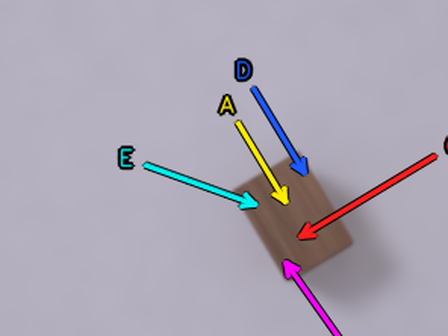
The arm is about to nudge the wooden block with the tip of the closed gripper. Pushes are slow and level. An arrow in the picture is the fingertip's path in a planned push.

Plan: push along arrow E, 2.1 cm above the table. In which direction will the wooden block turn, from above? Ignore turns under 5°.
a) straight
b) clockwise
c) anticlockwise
a
